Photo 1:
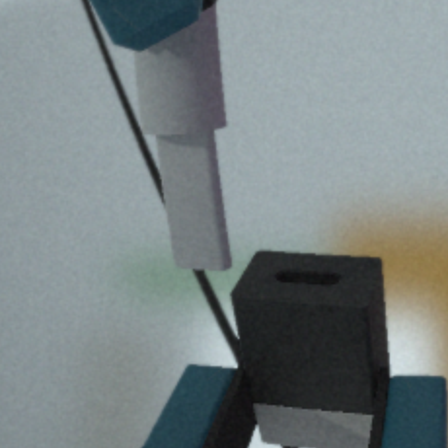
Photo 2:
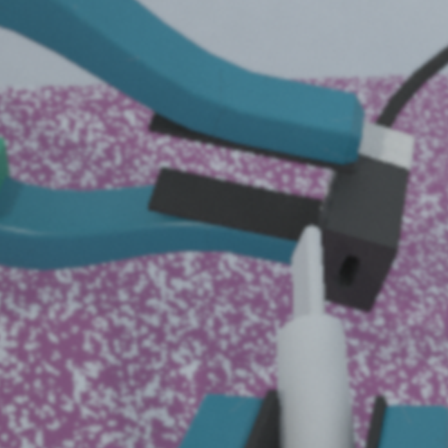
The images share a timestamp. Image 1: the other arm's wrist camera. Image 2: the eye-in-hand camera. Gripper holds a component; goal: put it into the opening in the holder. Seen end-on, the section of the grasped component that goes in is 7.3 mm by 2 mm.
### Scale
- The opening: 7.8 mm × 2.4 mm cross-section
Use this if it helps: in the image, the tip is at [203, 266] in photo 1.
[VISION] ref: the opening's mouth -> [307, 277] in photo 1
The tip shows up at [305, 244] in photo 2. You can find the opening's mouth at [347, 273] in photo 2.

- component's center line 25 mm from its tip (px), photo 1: [175, 40]
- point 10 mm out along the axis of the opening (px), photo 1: [299, 202]
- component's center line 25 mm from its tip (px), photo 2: [314, 405]
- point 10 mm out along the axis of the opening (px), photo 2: [337, 328]
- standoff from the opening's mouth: 5 mm
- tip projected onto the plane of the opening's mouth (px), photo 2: [312, 216]
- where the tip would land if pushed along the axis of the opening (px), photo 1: [210, 304]

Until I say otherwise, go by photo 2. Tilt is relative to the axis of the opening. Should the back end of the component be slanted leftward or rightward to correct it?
It should be slanted leftward.

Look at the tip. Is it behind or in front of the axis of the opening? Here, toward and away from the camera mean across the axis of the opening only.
in front

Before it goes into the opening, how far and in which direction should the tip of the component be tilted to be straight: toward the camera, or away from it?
4° toward the camera

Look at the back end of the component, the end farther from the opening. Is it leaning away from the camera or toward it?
Toward it

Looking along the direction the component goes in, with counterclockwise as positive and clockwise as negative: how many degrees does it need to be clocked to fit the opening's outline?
7°

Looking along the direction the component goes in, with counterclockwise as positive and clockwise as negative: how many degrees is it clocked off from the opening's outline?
-7°

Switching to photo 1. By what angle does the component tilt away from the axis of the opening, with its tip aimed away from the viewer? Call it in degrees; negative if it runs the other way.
-12

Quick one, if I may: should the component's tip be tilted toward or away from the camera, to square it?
Away
